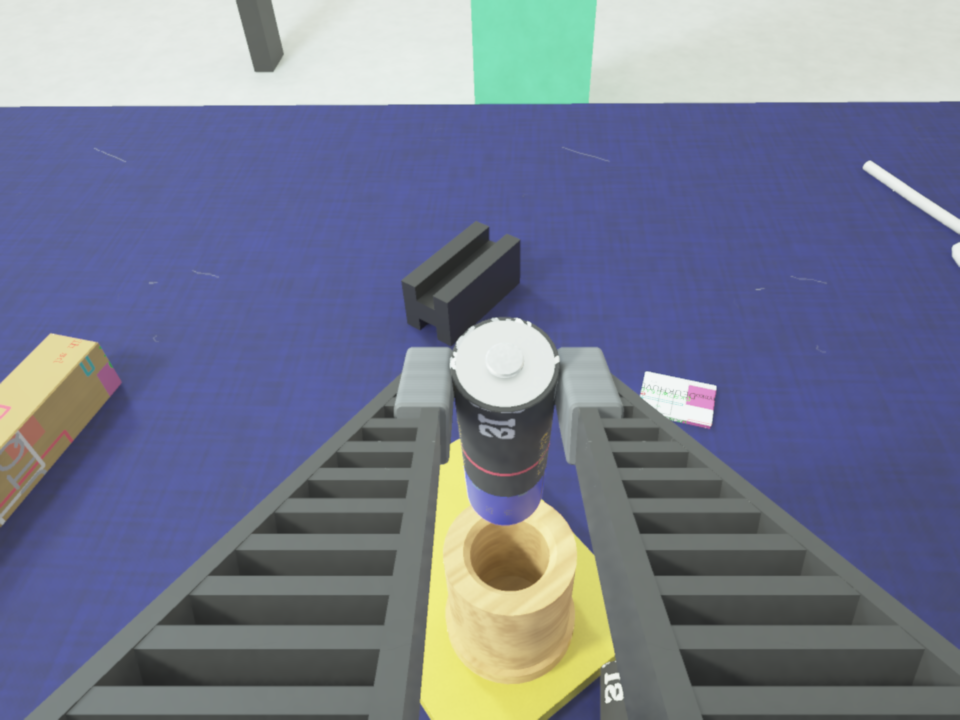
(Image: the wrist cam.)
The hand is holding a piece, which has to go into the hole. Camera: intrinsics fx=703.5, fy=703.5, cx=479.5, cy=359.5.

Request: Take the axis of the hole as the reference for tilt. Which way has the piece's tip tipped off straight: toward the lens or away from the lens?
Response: Away from the lens, by 14°.

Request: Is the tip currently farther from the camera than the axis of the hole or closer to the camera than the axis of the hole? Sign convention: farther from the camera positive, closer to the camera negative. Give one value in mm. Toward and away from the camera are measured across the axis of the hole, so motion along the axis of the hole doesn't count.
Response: 5.4

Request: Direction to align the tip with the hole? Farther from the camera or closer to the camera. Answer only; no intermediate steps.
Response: closer

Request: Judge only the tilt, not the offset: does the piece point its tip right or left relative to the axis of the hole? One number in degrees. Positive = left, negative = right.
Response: 0

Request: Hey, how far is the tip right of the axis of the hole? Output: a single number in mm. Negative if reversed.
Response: -1.2

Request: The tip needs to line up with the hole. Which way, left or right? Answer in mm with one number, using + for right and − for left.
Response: 1.2

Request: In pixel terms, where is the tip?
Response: (504, 488)

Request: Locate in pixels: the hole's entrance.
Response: (509, 550)

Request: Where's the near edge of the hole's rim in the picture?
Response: (510, 588)

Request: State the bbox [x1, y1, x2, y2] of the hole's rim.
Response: [469, 515, 549, 588]

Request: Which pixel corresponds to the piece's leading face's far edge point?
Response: (504, 453)

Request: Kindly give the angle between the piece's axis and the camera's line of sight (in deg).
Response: 20

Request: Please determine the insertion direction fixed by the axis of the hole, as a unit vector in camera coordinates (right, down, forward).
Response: [0.03, 0.69, 0.72]

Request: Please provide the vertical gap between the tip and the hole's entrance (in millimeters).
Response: 24.5

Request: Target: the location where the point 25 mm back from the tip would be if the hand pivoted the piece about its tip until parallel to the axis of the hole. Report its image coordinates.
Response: (504, 432)

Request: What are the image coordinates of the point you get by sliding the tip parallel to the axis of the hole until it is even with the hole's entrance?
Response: (505, 534)

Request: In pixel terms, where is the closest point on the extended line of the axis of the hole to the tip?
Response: (509, 505)
